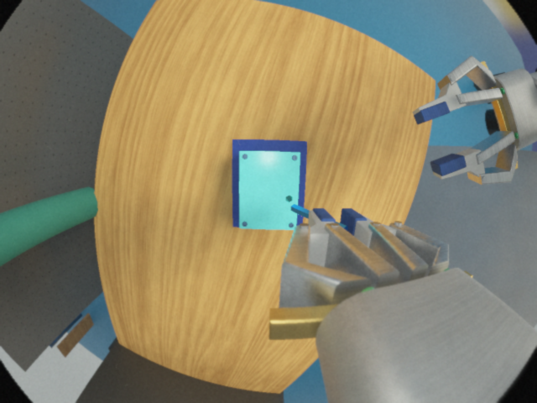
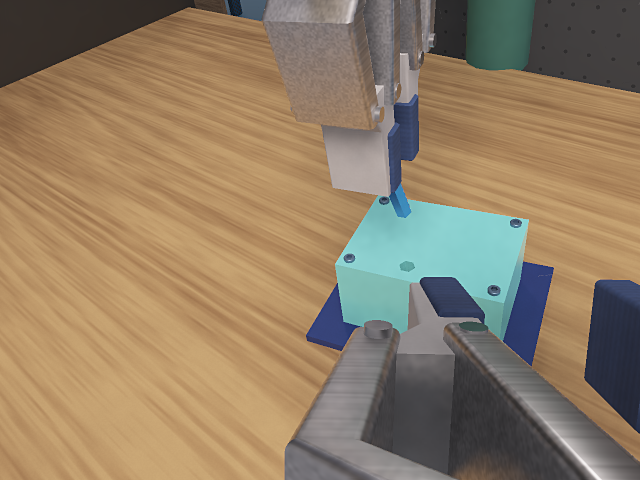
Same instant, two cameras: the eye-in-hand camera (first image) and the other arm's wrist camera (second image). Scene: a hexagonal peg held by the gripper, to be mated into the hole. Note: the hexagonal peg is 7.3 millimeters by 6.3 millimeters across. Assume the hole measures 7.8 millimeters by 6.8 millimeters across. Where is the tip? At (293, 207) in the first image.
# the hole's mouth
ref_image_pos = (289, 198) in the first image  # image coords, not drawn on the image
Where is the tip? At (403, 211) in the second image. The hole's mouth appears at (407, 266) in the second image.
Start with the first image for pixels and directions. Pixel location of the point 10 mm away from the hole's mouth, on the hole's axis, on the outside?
(290, 201)
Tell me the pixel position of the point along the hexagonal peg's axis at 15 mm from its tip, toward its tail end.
(304, 212)
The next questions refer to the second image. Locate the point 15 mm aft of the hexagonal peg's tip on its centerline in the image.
(397, 195)
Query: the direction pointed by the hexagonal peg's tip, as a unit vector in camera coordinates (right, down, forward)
[0.31, 0.40, 0.86]
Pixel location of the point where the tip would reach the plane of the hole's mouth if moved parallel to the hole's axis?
(405, 266)
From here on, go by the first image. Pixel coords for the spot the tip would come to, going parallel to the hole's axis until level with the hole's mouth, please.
(289, 199)
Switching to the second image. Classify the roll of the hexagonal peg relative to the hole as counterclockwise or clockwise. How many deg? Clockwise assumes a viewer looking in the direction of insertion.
counterclockwise, 1 deg
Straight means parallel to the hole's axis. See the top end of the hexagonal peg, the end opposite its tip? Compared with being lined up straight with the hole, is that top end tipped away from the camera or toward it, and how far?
Toward the camera, 25 degrees.
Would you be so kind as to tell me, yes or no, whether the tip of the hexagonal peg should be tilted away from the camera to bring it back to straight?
No
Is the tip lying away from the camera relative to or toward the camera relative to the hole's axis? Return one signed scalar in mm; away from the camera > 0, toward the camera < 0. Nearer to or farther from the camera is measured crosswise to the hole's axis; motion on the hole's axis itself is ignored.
0
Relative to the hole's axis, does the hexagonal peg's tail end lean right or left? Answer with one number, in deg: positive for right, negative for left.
-9
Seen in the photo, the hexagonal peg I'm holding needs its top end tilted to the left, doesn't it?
No
